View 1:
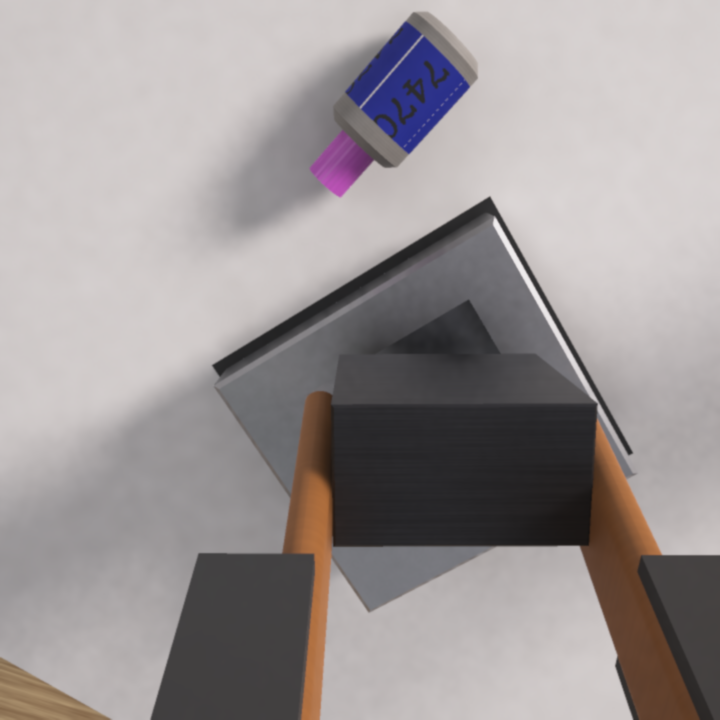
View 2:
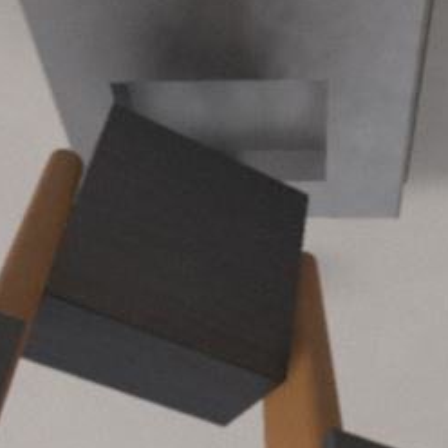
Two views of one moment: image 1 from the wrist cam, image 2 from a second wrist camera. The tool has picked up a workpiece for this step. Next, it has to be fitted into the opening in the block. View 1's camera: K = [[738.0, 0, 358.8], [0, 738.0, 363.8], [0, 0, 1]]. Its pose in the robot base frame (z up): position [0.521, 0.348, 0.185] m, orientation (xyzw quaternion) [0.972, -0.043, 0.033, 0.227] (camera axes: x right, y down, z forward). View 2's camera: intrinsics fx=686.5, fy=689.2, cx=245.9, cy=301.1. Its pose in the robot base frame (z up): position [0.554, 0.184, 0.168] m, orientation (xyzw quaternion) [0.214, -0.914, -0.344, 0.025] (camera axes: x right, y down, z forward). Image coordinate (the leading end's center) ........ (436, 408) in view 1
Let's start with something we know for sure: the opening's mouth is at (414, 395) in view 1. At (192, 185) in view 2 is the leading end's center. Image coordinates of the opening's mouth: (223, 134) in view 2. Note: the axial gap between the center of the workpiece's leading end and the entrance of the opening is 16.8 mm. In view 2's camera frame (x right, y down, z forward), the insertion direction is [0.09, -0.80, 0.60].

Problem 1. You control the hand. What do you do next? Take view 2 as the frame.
Swing the workpiece's tail end 2.7 degrees to the right and 2.9 degrees nearer to the camera, pivoting on its leading end. Turn it 31.2 degrees anticlockwise, as seen from its tail end. Move the workpiece 5 mm to the right. Then guide it straight in.
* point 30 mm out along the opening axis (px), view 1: (419, 438)
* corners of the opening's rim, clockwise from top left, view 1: (304, 395), (468, 299), (525, 396), (363, 485)
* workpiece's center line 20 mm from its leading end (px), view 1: (446, 433)
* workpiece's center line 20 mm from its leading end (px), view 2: (173, 258)
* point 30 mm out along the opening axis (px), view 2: (207, 231)
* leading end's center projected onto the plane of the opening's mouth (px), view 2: (202, 134)
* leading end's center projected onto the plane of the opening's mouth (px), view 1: (431, 386)
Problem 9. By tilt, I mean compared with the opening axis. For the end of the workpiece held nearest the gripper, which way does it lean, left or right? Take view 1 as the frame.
right
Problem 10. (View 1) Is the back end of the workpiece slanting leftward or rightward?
It slants rightward.
